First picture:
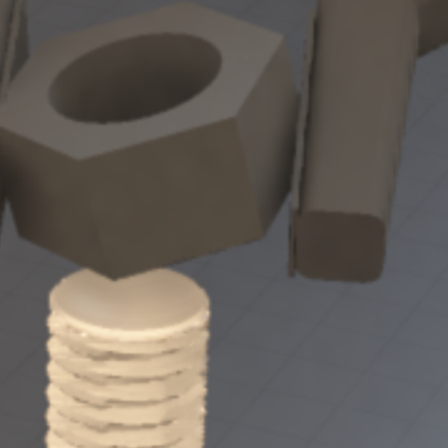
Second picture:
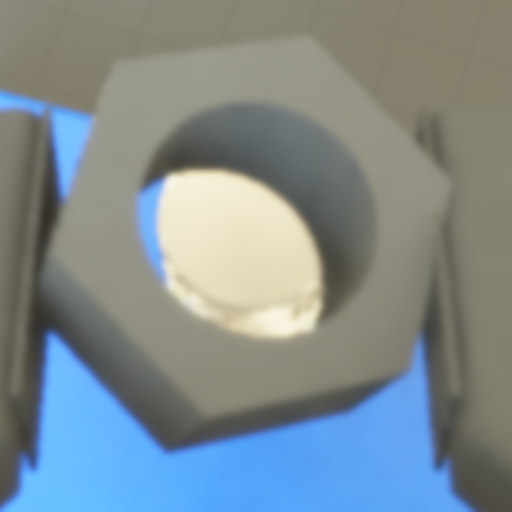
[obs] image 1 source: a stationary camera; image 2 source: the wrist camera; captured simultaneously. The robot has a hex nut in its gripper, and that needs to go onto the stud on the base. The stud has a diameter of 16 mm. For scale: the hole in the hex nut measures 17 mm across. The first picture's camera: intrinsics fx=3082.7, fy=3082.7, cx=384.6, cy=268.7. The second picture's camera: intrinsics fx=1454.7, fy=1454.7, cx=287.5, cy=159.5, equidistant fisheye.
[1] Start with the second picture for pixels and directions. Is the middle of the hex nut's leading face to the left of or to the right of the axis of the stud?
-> left
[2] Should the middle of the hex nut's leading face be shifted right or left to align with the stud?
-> right
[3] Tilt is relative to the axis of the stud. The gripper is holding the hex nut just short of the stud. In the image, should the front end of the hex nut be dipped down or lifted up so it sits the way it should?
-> up
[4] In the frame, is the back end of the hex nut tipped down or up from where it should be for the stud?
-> up
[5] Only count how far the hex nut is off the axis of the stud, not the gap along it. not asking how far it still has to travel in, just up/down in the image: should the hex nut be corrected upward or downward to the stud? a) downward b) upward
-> b
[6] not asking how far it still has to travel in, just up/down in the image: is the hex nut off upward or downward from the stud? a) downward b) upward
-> a
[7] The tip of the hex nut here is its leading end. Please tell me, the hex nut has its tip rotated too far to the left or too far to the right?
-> Too far to the left.
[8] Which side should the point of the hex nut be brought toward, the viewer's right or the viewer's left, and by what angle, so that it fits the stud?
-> The viewer's right, 14°
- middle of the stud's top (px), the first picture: (129, 296)
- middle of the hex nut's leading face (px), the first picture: (166, 197)
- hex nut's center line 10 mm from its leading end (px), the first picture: (143, 109)
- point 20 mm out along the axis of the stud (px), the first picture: (135, 105)
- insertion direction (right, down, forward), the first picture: [-0.06, 0.90, 0.43]
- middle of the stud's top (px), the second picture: (249, 220)
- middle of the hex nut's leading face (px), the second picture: (215, 274)
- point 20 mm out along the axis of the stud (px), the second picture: (252, 155)
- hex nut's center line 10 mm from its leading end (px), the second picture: (248, 232)
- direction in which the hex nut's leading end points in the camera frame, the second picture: [-0.28, 0.37, 0.89]
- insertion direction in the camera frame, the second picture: [-0.04, 0.27, 0.96]
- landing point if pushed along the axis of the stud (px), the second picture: (216, 293)
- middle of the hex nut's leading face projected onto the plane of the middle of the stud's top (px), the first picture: (163, 271)
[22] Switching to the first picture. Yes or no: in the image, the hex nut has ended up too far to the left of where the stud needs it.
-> No
